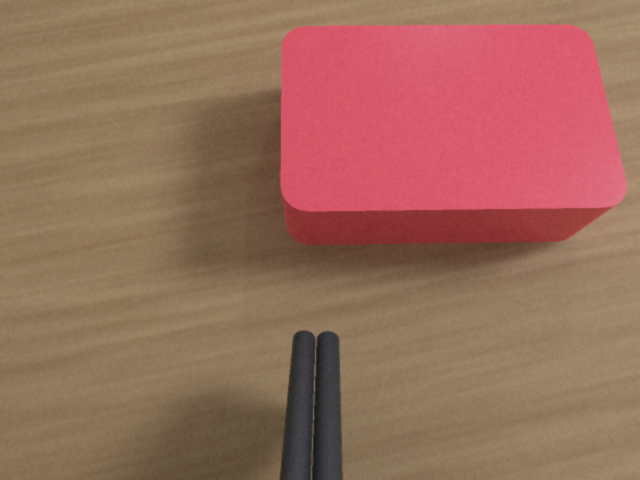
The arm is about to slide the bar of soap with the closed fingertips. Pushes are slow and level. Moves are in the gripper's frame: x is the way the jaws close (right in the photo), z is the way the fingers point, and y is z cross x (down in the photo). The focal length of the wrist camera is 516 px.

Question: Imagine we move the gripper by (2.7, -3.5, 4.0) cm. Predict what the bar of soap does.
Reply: It slides along with almost no turn.

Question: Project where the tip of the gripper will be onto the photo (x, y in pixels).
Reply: (428, 155)

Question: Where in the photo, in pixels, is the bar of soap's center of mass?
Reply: (435, 136)

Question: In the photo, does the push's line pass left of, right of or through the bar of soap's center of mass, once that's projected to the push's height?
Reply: Through it
